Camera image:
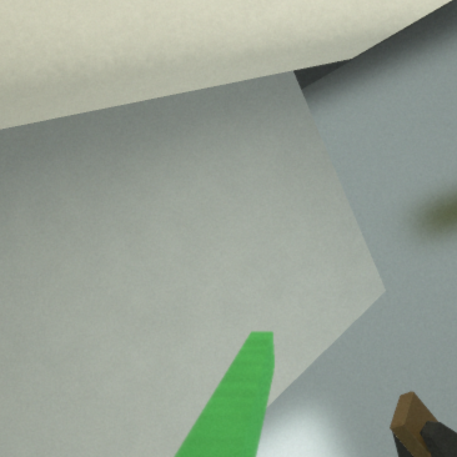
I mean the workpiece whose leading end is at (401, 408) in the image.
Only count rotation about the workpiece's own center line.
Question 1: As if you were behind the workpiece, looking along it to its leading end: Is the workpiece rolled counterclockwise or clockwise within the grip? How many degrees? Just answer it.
clockwise, 22°
